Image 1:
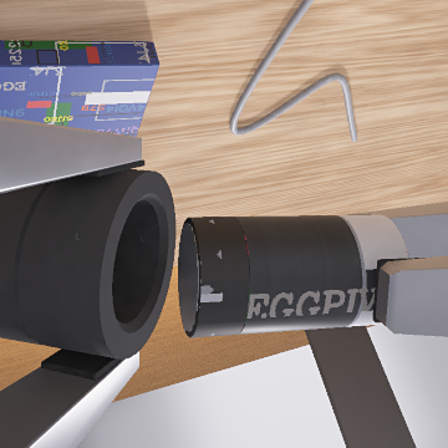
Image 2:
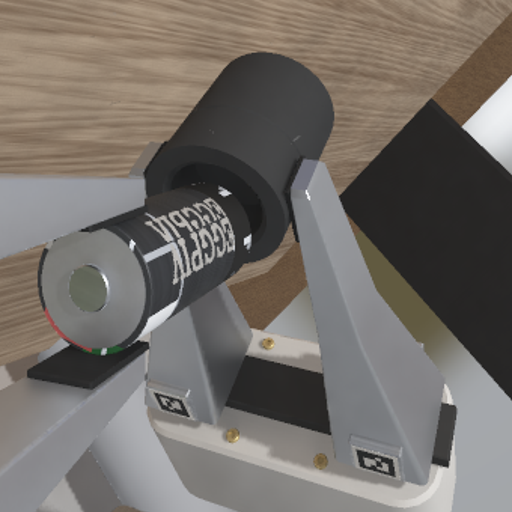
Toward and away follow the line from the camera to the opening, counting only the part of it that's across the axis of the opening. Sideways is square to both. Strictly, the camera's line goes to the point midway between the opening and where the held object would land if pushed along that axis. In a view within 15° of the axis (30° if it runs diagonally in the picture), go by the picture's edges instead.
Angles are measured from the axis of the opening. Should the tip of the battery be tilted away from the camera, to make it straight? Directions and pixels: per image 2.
No
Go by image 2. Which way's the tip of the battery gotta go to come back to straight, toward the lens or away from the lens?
Toward
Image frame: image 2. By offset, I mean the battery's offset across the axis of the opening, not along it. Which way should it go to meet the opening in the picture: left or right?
Left
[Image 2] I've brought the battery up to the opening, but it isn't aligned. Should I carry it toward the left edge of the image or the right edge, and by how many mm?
The left edge, 1.5 mm
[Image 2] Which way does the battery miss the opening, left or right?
right
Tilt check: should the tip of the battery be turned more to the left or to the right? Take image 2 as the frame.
left
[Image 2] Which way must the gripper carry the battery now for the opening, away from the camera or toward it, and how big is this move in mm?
Away from the camera, 1.9 mm.
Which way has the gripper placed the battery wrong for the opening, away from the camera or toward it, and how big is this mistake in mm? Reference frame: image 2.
Toward the camera, 1.9 mm.
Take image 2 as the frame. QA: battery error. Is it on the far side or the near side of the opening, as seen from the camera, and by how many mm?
Near side, 1.9 mm
